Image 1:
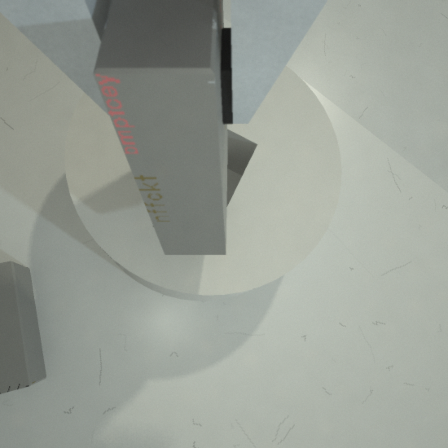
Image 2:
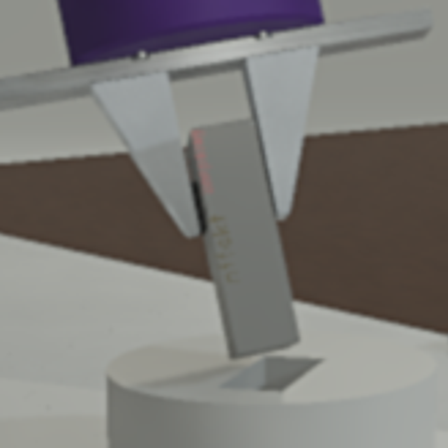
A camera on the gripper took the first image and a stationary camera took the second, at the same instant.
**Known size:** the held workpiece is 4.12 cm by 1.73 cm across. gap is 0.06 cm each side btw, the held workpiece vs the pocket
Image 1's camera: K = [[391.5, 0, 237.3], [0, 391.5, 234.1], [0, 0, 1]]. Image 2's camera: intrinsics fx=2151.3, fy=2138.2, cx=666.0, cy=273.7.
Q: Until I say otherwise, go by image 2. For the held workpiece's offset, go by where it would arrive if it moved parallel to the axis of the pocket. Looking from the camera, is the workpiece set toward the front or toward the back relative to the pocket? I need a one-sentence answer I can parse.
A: It is set toward the front.
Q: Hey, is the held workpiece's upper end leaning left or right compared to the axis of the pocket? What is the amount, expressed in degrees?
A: left, 11°
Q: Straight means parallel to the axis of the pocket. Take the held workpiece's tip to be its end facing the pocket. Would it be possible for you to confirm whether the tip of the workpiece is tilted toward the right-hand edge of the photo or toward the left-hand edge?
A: It is tilted toward the right-hand edge.
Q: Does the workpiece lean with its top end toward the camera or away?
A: away
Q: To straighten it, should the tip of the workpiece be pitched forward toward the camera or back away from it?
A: The tip should be pitched back away from the camera.
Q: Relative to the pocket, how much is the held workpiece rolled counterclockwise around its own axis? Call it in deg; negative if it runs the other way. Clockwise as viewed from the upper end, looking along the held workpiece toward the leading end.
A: 23
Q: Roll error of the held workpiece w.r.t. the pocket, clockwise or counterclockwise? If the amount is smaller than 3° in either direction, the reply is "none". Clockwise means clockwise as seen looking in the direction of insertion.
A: counterclockwise
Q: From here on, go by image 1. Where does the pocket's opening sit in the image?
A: [207, 183]
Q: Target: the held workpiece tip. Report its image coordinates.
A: [198, 194]
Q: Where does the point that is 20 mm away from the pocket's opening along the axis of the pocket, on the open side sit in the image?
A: [214, 159]
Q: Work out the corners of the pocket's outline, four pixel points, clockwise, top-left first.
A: [209, 119], [257, 144], [204, 252], [152, 226]
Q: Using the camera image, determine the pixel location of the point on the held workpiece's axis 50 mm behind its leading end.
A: [176, 53]
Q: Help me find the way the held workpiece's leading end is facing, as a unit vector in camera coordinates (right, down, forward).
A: [0.00, 0.46, 0.89]
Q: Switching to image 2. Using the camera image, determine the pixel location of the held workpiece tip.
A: [264, 351]
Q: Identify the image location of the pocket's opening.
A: [273, 372]
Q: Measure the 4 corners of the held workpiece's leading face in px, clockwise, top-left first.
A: [231, 360], [239, 355], [299, 342], [287, 348]
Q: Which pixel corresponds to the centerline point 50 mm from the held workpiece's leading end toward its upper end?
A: [227, 178]
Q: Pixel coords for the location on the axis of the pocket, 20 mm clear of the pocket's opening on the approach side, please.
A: [273, 304]
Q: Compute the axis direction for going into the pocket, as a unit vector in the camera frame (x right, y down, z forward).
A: [-0.03, 0.98, 0.18]
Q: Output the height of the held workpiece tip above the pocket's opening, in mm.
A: 7.7 mm
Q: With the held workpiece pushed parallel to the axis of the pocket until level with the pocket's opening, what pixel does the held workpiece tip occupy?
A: [264, 378]
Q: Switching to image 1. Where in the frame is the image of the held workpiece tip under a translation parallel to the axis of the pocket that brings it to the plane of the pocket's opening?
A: [197, 202]
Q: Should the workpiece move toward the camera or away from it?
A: away
